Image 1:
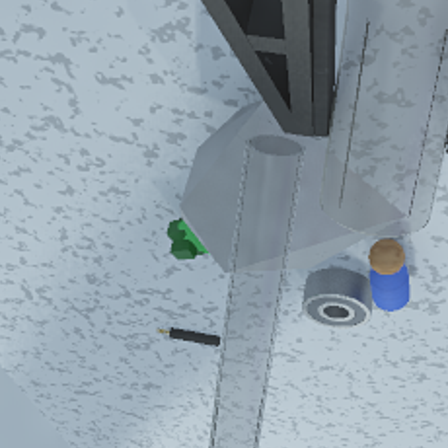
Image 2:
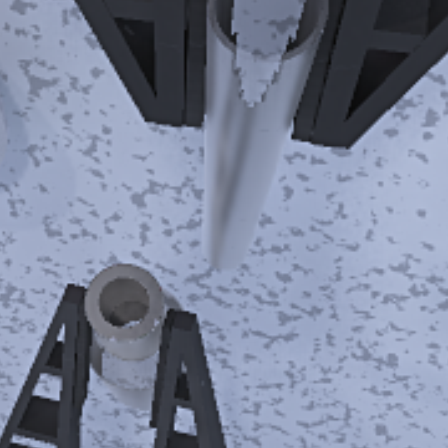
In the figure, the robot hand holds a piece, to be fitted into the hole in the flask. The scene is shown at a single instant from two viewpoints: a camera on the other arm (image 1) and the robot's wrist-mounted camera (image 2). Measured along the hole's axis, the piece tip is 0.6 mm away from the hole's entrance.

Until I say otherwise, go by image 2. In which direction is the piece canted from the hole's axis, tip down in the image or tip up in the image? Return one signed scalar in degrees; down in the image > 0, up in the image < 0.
-5
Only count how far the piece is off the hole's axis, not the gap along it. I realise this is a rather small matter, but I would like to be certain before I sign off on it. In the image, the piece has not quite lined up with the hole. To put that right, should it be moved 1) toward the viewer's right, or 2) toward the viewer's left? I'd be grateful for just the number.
2
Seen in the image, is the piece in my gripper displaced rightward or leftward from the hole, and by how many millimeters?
Rightward, 22.6 mm
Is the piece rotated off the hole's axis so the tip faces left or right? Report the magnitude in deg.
0°
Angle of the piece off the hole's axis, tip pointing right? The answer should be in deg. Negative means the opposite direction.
0
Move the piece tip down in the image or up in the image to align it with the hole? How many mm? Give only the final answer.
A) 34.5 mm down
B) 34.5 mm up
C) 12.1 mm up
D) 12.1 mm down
D
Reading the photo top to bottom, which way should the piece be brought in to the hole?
Toward the bottom
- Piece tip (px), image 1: (275, 145)
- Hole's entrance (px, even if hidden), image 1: (374, 208)
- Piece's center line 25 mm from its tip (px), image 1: (258, 268)
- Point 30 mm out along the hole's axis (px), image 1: (348, 355)
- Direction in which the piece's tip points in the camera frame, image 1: [0.15, -0.87, -0.47]
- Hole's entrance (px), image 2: (124, 302)
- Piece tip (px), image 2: (225, 247)
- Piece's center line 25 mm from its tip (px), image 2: (228, 230)
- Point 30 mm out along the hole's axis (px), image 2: (114, 276)
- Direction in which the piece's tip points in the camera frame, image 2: [0.06, 0.09, 0.99]
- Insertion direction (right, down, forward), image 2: [0.06, 0.17, 0.98]
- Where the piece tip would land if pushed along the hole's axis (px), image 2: (225, 247)
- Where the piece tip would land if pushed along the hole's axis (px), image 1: (275, 142)
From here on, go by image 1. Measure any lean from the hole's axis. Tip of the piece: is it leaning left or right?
Right.
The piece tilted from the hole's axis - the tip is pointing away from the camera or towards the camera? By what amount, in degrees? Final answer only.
Away, 5°
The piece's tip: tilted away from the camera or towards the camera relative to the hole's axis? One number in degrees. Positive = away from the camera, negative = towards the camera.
5
